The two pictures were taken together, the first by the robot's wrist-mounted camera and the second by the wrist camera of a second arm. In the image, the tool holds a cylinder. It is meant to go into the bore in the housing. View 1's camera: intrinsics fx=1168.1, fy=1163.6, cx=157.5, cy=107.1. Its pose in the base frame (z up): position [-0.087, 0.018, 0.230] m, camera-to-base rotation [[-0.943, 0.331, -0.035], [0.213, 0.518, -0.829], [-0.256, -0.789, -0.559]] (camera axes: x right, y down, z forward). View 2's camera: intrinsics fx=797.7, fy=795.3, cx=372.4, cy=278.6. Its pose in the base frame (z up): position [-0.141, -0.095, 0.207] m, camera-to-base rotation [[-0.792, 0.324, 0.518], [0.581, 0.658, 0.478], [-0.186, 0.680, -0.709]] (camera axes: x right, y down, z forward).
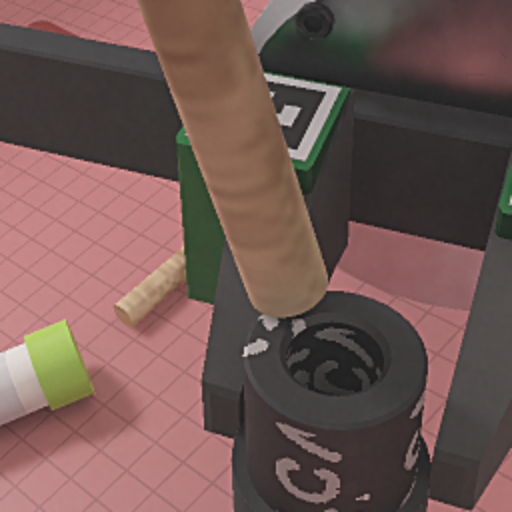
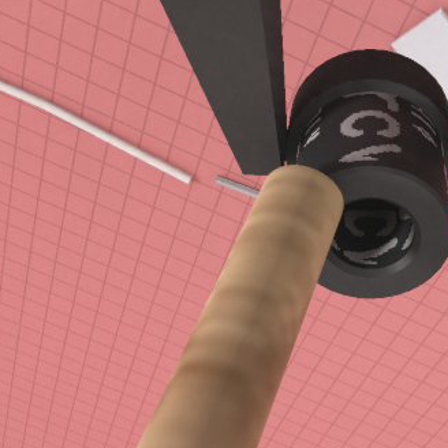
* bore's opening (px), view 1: (335, 353)
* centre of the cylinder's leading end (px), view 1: (288, 285)
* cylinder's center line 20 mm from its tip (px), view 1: (236, 137)
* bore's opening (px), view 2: (370, 239)
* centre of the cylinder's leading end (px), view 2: (303, 198)
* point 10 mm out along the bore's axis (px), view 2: (370, 303)
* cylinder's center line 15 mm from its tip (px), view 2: (256, 310)
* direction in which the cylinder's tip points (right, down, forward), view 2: [0.21, -0.71, 0.67]
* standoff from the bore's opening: 1.1 mm
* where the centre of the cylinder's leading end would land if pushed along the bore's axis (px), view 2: (304, 191)
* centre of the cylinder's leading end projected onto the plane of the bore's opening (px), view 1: (288, 293)
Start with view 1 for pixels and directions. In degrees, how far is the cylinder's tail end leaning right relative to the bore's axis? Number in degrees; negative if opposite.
-14
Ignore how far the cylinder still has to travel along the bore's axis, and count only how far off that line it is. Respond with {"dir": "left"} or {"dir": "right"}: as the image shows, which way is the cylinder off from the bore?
{"dir": "left"}
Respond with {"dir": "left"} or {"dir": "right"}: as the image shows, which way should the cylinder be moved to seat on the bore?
{"dir": "right"}
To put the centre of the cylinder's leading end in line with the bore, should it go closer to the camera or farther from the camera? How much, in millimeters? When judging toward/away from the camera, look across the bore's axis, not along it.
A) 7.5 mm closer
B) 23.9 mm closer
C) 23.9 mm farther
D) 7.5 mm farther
A
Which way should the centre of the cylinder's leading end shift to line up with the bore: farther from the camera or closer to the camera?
closer
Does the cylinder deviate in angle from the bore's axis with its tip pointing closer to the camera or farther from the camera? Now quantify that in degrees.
3° farther
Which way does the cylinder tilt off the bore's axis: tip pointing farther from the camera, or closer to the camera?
farther
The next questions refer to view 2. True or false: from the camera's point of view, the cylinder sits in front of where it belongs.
True
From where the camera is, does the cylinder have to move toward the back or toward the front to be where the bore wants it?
back
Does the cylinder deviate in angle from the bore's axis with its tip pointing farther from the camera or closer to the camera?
closer
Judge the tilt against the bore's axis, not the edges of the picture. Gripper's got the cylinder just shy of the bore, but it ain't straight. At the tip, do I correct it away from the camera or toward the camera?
Away
